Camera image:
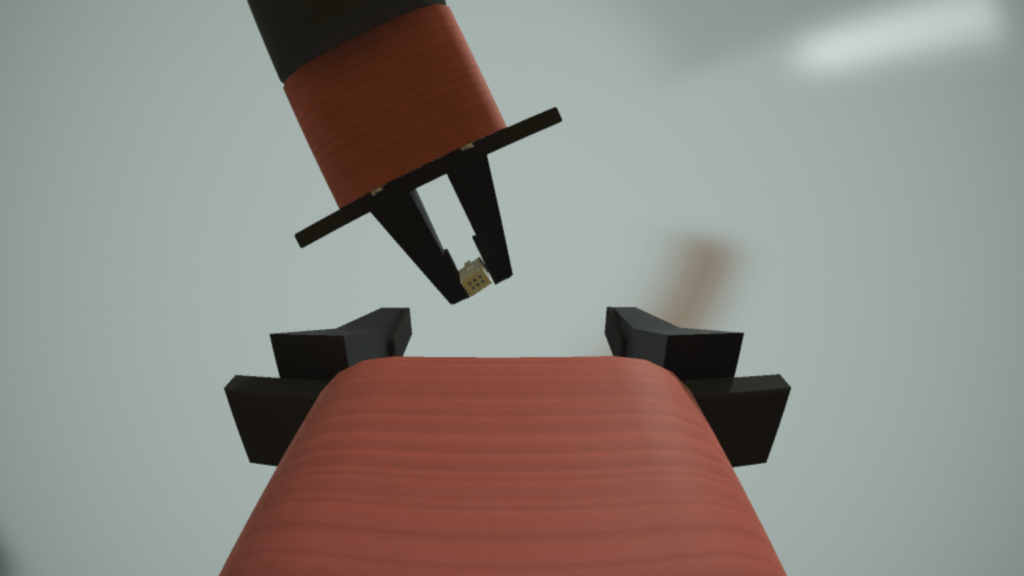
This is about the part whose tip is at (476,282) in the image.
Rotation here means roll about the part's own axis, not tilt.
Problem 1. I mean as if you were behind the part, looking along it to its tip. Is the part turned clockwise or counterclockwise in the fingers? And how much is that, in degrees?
Clockwise, 8.0°
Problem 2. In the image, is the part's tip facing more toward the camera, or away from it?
Toward
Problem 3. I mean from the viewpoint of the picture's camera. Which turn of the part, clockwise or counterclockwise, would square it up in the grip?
Clockwise
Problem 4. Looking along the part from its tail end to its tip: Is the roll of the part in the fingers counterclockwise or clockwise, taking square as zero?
Clockwise
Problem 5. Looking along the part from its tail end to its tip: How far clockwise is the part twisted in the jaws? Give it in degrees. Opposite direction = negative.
8.0
